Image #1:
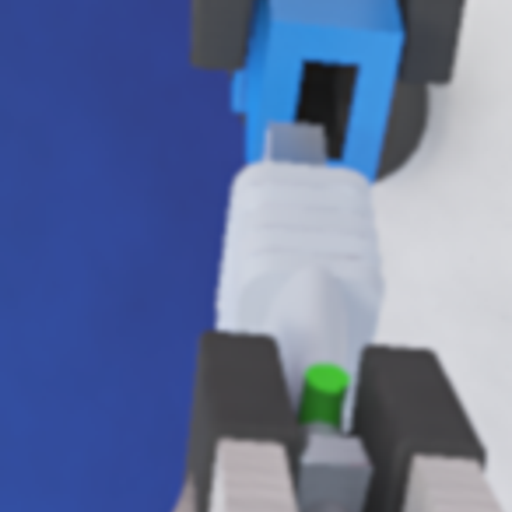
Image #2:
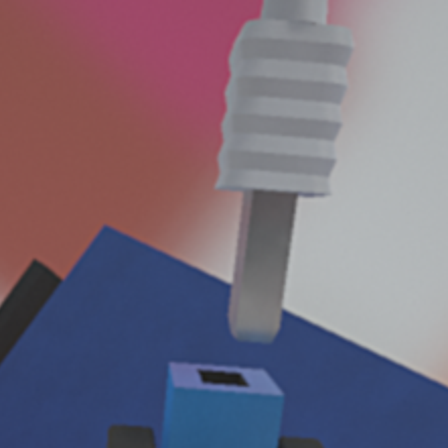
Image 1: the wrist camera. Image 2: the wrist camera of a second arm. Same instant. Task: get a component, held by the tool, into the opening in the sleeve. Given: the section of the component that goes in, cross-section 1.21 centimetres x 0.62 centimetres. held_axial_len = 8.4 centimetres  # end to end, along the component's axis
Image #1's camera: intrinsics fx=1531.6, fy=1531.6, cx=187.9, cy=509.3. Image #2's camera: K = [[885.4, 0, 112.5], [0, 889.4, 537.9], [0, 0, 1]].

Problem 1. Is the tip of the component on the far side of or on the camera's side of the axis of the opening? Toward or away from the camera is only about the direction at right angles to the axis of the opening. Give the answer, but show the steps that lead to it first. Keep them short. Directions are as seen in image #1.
Image #1: tip at (287,161), opening at (323,111)
Image #2: tip at (250,337), opening at (222,377)
Let g be the gap along the axis, d the offset away from image #1's camera, and s the offset to the right in image #1
s ≈ -4.7 mm
In image #1 it looks 5.1 mm out along the axis: 0.45 g + 0.89 d + 0.02 s = 5.1
In image #2 it looks 6.3 mm out along the axis: 0.99 g + 0.15 d - 0.05 s = 6.3
Solving: g = 5.7 mm, d = 3.0 mm
=> Far side
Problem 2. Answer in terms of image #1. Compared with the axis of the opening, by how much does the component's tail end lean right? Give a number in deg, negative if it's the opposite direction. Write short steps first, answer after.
Tip at (287,161)
50 mm back along its center line: (303,421)
If it were straight, that would be at (306,421)
The difference has a component of 2.7 px left
At about 10.68 px/mm, that's 2.7 / 10.68 = 0.3 mm
Its tail end leans asin(0.3 / 50) = 0° that way
=> 0
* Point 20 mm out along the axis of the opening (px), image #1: (332,196)
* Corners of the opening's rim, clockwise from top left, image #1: (302,58), (360,64), (342,161), (287,156)
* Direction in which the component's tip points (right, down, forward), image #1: [0.02, -0.66, 0.75]
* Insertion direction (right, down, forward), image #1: [0.01, -0.66, 0.75]
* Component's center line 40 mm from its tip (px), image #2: (289,37)
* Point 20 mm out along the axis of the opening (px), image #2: (239,236)
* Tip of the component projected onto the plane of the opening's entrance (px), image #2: (245,375)
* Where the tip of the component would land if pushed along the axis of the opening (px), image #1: (285,138)
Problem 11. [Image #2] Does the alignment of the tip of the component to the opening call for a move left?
Yes
